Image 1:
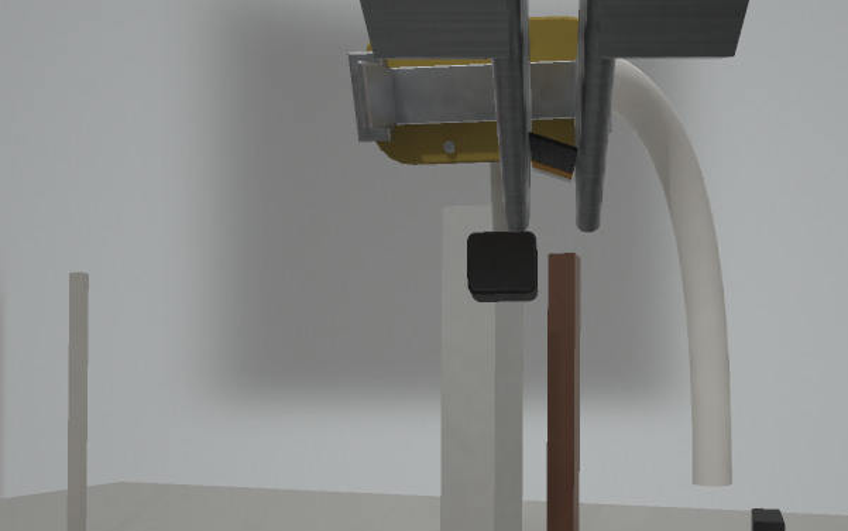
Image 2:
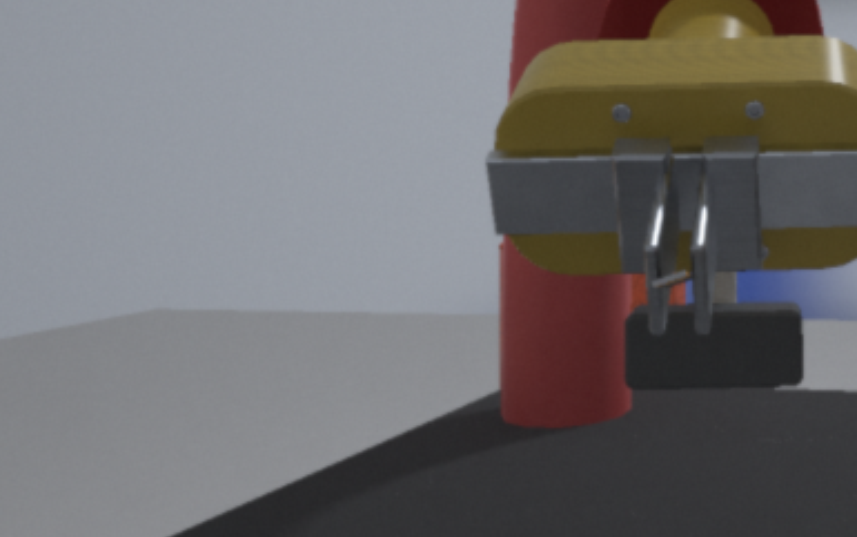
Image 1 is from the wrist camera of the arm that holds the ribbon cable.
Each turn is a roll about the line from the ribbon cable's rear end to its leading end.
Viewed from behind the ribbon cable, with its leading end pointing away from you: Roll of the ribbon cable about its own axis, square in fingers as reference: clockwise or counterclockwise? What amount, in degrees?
Clockwise, 18°

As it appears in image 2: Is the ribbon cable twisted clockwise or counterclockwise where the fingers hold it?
Counterclockwise
